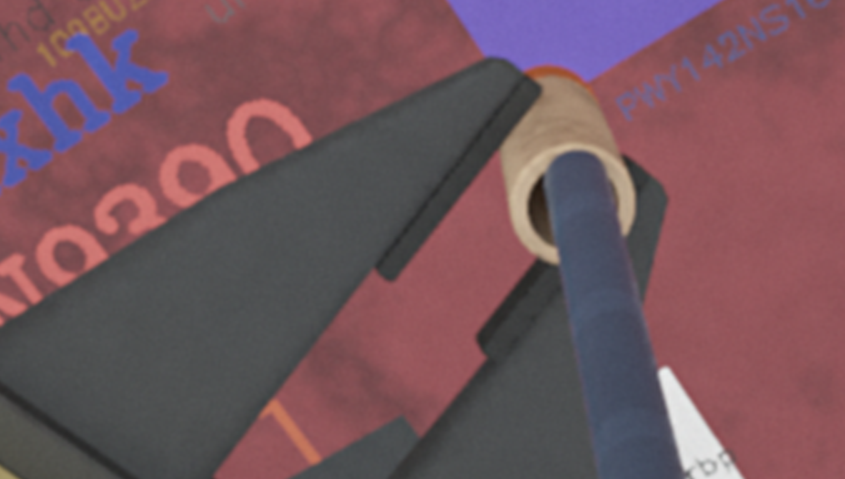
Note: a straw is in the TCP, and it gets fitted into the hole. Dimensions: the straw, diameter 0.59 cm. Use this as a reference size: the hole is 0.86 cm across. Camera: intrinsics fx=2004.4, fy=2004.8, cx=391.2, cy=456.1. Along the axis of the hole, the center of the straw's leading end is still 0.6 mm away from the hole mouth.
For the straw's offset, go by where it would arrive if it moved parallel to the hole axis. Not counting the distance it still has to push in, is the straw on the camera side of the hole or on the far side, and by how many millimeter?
On the camera side, 3 mm.

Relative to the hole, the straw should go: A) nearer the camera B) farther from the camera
B

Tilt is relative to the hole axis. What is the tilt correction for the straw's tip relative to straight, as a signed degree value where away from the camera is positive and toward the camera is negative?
+8°

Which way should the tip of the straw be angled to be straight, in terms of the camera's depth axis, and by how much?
Away from the camera, 8°

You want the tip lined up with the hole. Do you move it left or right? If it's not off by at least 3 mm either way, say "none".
none

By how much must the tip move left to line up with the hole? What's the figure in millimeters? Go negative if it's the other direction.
1
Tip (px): (575, 179)
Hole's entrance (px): (572, 206)
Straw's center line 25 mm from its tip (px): (602, 299)
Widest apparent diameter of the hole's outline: 94 px
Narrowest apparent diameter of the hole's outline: 89 px
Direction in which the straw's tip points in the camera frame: [-0.01, -0.51, 0.86]
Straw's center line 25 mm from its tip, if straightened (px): (600, 256)
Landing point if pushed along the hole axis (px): (575, 177)
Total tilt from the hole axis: 8°
